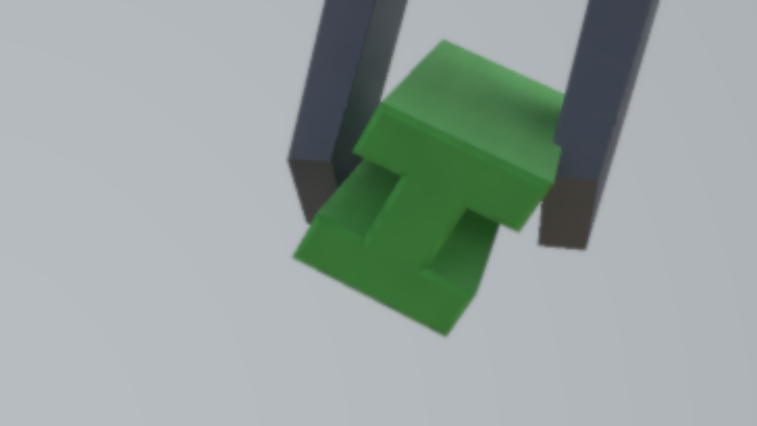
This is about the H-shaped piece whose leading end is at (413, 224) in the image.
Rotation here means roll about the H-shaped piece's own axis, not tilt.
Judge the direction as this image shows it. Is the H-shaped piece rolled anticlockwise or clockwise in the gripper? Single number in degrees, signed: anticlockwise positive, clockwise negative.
-23
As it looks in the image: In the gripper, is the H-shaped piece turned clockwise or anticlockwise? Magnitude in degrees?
Clockwise, 23°
